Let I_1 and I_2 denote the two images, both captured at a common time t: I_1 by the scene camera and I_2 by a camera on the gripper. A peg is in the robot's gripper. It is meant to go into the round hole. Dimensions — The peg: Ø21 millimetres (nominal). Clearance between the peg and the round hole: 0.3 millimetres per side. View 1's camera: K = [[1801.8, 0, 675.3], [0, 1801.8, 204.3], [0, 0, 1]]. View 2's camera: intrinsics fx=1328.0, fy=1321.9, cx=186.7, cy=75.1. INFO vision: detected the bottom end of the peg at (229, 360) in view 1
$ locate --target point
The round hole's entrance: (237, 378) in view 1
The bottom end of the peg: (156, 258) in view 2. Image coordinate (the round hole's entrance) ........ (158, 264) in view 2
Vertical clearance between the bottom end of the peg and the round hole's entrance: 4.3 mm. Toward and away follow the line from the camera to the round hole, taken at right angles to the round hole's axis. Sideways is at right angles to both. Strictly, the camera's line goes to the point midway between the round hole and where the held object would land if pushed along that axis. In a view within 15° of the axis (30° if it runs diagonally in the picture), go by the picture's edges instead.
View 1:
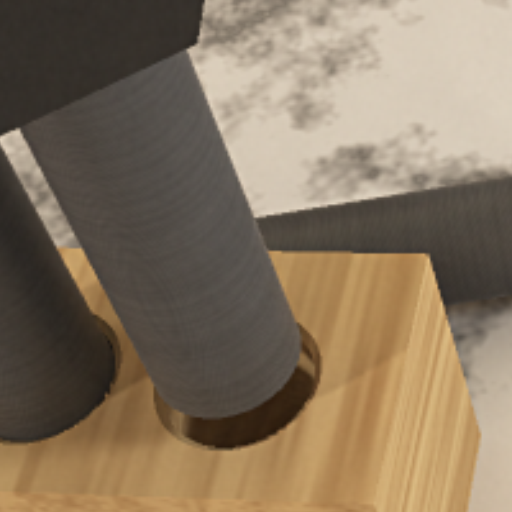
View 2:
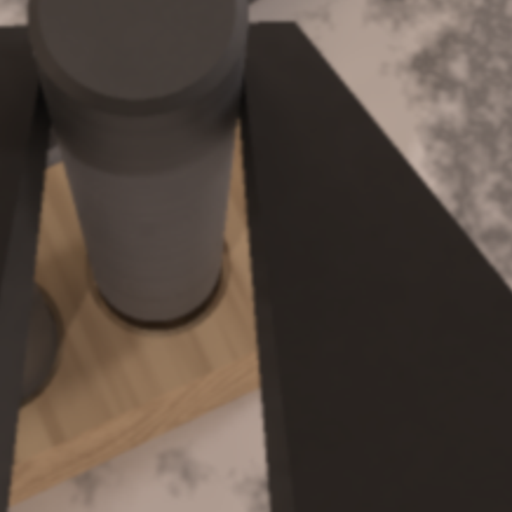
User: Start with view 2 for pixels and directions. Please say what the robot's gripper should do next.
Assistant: It's lined up and straight, so push it straight in.
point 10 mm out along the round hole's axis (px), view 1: (218, 337)
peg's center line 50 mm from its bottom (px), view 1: (117, 118)
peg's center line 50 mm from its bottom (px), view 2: (149, 162)
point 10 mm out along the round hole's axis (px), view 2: (156, 249)
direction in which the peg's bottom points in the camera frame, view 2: [0.00, 0.37, 0.93]
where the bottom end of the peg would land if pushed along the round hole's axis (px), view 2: (156, 264)
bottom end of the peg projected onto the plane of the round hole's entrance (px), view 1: (237, 377)
